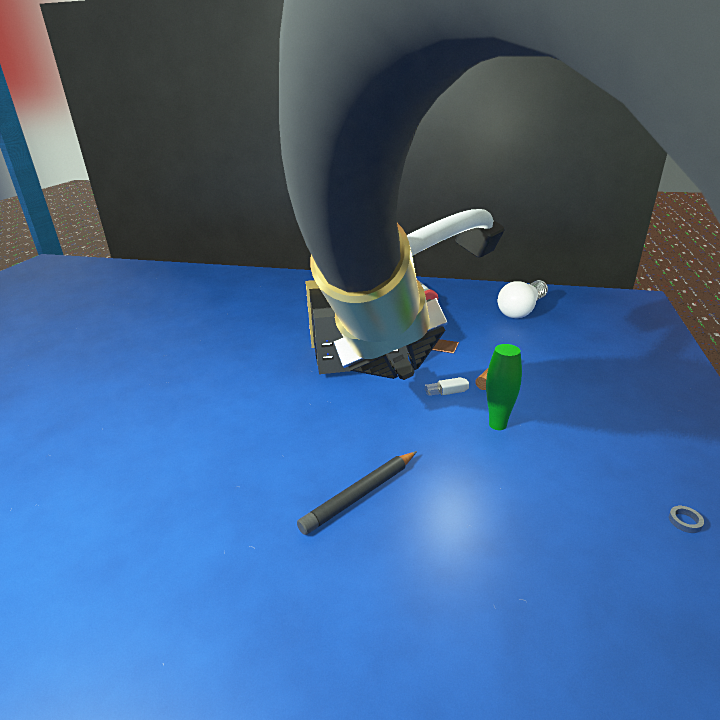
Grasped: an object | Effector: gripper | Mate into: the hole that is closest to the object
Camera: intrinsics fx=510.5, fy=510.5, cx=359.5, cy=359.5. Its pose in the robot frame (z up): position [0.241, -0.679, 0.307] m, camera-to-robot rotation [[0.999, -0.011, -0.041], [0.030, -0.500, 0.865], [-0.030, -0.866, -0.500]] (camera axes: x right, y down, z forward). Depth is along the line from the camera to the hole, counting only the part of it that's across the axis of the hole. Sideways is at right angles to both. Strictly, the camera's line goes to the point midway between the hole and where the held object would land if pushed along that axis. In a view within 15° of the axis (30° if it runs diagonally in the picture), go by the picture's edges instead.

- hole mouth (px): (393, 351)
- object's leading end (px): (398, 357)
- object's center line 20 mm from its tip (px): (403, 367)
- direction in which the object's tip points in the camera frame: [-0.21, -0.50, 0.84]
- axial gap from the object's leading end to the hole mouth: 17.3 mm
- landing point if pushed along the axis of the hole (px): (394, 350)
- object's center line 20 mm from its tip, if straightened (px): (402, 367)

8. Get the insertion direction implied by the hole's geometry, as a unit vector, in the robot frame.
[-0.18, 0.98, 0.00]

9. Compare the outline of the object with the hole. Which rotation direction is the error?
Counterclockwise

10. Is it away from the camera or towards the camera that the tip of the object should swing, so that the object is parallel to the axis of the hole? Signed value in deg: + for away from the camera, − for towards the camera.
2

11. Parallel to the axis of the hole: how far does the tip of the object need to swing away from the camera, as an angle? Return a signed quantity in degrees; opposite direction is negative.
2

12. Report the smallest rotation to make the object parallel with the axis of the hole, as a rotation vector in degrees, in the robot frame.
[-1, 0, -3]
